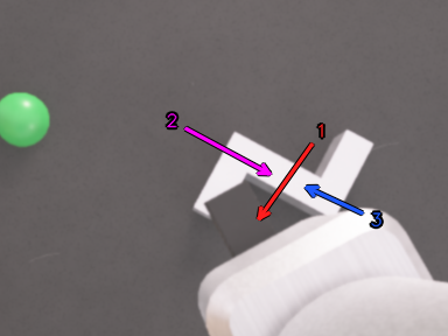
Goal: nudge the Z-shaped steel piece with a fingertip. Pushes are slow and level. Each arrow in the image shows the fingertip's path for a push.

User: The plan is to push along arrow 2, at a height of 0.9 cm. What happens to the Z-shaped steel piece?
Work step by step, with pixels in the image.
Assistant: The push goes from (186, 128) to (269, 173).
In the image, it goes mostly right.
The center of mass is at (279, 177).
The push's line passes through the center of mass.
Pushing right, through the center of mass, slides it with almost no turn.
Answer: It slides along with almost no turn.
